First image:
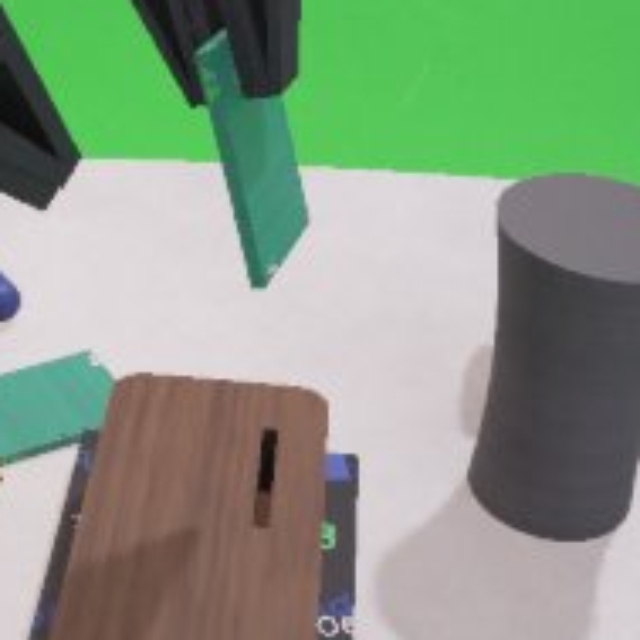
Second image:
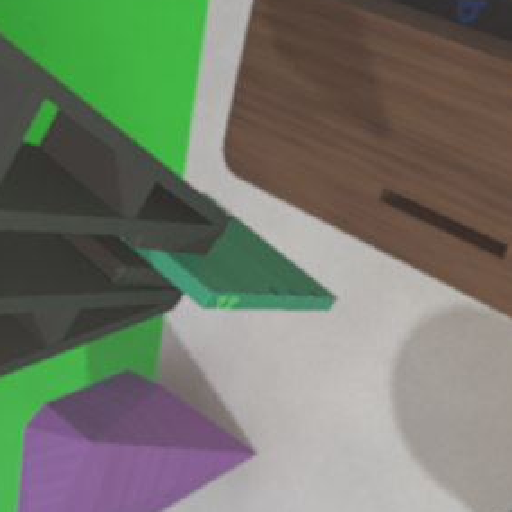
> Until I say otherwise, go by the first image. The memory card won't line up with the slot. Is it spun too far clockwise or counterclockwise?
It's spun 12° too far clockwise.
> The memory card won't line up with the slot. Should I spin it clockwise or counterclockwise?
Spin it 12° counterclockwise.
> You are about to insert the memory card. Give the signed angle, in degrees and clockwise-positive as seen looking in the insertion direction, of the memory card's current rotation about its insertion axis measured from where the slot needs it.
+12°
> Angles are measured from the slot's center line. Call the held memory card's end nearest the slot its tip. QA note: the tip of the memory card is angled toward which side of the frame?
Right
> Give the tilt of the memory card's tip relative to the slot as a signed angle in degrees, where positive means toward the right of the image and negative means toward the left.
+15°
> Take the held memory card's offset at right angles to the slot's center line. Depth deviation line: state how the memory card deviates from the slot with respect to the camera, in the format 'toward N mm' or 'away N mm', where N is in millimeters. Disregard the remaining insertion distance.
toward 1.6 mm
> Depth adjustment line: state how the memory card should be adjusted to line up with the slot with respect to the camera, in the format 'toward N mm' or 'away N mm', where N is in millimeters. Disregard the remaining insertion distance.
away 1.6 mm
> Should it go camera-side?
No.
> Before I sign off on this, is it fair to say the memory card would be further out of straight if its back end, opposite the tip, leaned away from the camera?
Yes
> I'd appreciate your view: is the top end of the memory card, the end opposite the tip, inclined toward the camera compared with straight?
No
